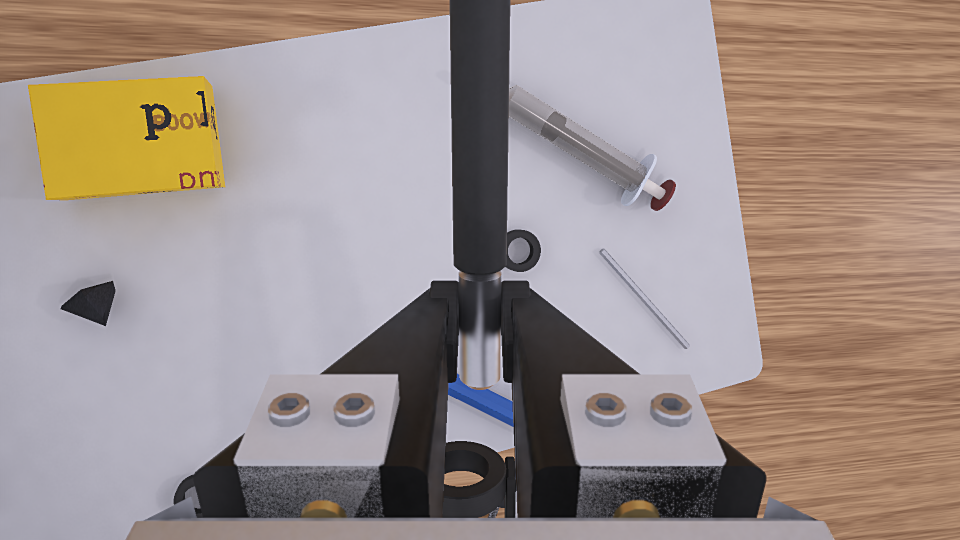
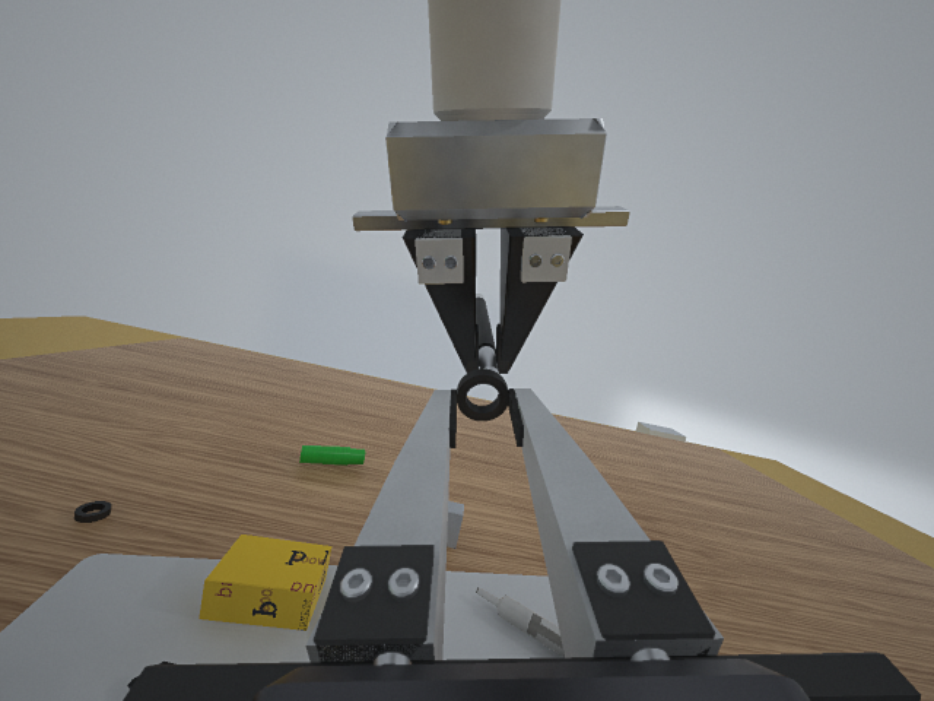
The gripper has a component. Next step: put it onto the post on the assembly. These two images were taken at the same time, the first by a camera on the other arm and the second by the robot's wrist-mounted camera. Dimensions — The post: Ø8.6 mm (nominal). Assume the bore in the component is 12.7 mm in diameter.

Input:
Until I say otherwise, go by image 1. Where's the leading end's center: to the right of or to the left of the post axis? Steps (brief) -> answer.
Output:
Leading end at (460, 467), post at (480, 383)
Gap along the axis ≈ 19.0 mm
Pushed straight on, it lands at (459, 391)
Its miss has a component of 21.0 px left
Scale that way ≈ 4.77 px/mm
Offset = 21.0 / 4.77 = 4.4 mm
=> left
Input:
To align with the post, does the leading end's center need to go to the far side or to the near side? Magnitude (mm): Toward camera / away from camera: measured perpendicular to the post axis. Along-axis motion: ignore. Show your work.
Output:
Image 1: leading end at (460, 467), post at (480, 383)
Image 2: leading end at (482, 391), post at (489, 376)
Let g be the gap along the axis, d the offset away from image 1's camera, and s the offset to the right in image 1
s ≈ -4.4 mm
In image 1 it looks 18.1 mm out along the axis: 0.86 g - 0.51 d - 0.01 s = 18.1
In image 2 it looks 5.3 mm out along the axis: 0.46 g + 0.88 d + 0.14 s = 5.3
Solving: g = 19.1 mm, d = -3.2 mm
=> 3.2 mm to the far side
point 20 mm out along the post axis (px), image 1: (480, 461)
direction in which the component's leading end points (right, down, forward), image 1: [0.00, -0.93, -0.37]
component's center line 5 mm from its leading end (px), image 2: (482, 398)
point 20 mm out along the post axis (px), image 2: (493, 399)
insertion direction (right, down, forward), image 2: [-0.01, -0.39, 0.92]
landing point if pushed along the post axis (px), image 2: (480, 370)
